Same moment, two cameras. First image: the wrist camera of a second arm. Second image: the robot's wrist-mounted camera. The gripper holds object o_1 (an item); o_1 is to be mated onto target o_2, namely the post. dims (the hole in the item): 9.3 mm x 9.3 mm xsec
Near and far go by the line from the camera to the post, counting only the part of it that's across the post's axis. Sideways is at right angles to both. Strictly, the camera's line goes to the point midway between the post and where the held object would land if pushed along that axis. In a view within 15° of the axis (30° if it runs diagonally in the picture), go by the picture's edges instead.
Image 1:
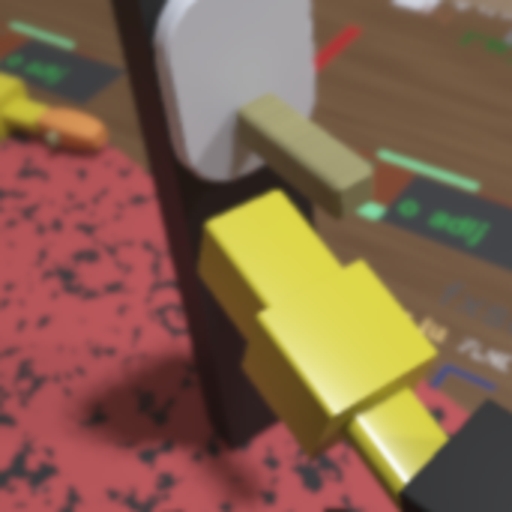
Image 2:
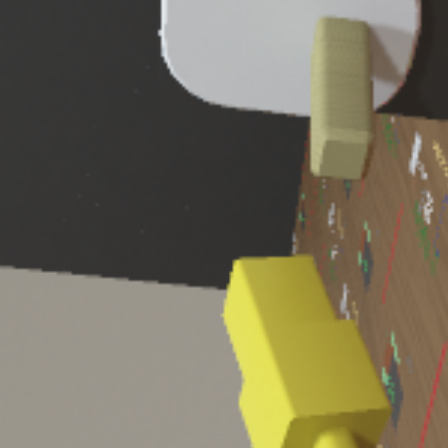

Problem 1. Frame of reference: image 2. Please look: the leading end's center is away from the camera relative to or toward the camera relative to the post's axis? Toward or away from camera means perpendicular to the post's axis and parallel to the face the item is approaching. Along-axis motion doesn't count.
away
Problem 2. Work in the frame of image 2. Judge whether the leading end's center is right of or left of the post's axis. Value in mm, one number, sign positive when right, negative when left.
-11.5
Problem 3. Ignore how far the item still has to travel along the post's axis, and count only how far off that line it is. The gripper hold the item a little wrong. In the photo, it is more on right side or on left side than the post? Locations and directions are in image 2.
Left side
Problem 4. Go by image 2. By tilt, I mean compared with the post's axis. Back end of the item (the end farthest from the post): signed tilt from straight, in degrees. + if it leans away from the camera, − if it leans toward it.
3.5°
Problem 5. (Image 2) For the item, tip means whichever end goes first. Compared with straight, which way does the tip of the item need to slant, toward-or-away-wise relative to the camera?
Away from the camera
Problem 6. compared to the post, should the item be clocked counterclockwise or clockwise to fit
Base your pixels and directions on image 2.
counterclockwise
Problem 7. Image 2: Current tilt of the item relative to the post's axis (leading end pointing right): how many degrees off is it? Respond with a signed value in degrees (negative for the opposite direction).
-17.0
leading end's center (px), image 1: (237, 231)
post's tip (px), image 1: (356, 196)
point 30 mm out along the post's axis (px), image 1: (485, 296)
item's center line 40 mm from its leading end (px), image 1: (401, 445)
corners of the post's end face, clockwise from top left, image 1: (341, 190), (371, 173), (371, 202), (342, 218)
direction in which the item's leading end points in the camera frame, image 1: [-0.56, -0.74, 0.36]
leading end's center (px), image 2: (266, 286)
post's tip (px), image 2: (342, 160)
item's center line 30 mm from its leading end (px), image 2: (320, 432)
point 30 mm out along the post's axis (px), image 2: (346, 309)
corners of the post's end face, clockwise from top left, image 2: (324, 139), (368, 144), (360, 180), (318, 175)
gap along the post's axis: 2.1 mm
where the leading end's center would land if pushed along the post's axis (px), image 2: (267, 277)
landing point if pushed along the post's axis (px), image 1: (230, 224)
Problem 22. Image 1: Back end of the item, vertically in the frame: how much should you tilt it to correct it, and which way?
10.0°, up
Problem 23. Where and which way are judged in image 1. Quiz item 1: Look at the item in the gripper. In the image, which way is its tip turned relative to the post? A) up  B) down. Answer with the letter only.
A
